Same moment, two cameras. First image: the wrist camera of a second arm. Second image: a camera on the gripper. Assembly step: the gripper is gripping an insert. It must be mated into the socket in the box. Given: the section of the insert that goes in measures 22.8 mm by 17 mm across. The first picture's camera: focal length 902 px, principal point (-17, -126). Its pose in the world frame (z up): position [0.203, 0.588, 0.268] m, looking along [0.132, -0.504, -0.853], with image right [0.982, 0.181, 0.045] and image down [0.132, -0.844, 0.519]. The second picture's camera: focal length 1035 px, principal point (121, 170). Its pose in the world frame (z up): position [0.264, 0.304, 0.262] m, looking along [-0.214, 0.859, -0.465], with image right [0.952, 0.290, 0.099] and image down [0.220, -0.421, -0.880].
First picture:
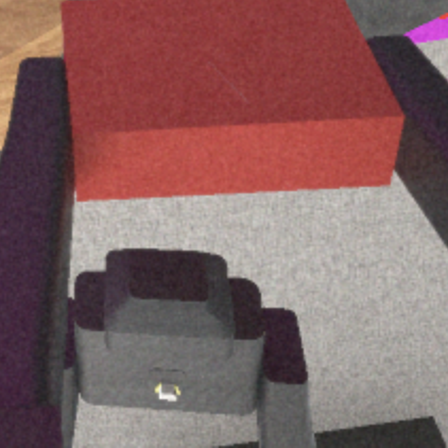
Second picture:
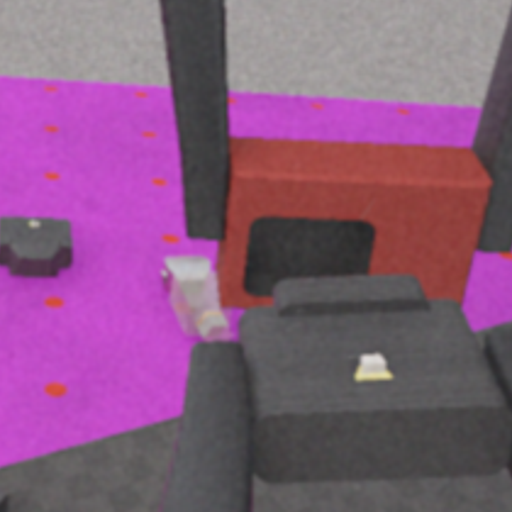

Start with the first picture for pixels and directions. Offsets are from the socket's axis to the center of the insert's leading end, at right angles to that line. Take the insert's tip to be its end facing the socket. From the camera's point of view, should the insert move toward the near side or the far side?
Toward the far side.
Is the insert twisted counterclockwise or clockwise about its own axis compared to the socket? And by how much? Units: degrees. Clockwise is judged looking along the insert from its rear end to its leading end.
6° counterclockwise
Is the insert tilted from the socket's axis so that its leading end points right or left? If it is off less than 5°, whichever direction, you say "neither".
neither
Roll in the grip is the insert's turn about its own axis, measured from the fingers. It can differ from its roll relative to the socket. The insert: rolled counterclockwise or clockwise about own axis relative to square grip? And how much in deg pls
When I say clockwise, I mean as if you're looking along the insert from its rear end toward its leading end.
0°
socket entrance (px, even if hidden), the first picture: (161, 114)
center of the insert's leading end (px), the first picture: (167, 274)
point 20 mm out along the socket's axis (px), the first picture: (160, 191)
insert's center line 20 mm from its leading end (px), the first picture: (166, 338)
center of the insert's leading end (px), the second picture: (339, 302)
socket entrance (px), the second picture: (308, 259)
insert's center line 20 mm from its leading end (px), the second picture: (362, 381)
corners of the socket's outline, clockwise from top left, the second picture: (250, 214), (378, 220), (364, 301), (241, 296)
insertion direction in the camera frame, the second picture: [0.02, -0.46, 0.89]
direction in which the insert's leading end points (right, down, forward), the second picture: [0.02, -0.46, 0.89]
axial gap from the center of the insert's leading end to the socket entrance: 29.7 mm
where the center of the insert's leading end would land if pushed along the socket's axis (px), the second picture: (313, 212)
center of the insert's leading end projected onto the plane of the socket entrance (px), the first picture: (169, 161)
